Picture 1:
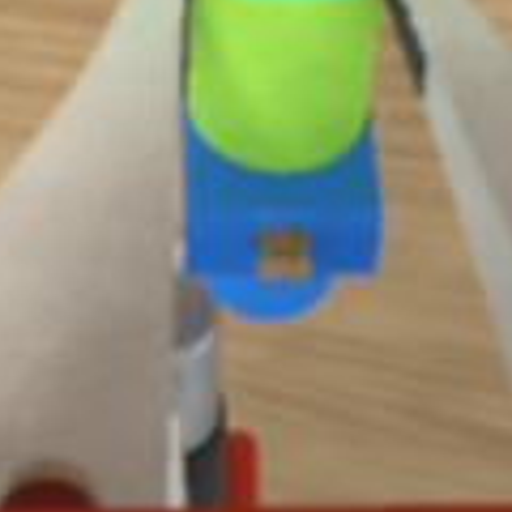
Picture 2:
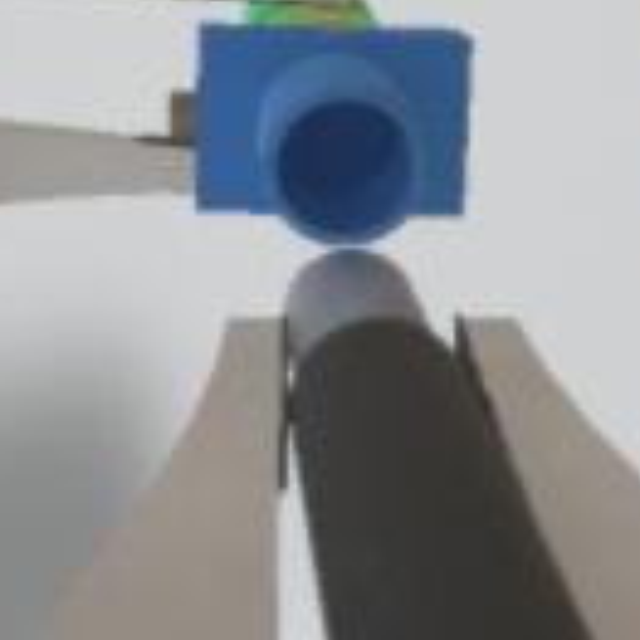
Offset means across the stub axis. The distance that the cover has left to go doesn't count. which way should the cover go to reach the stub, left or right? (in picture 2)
left
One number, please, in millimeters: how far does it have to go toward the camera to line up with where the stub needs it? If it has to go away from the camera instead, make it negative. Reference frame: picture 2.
-12.9 mm
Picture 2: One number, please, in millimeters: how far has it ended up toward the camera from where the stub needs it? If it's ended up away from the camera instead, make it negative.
+12.9 mm
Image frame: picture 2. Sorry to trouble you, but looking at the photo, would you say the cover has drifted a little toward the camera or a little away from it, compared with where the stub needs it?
toward
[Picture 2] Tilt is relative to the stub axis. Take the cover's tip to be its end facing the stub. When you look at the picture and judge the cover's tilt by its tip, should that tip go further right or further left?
The tip should go further right.
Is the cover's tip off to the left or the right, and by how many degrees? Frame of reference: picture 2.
The left, 2°
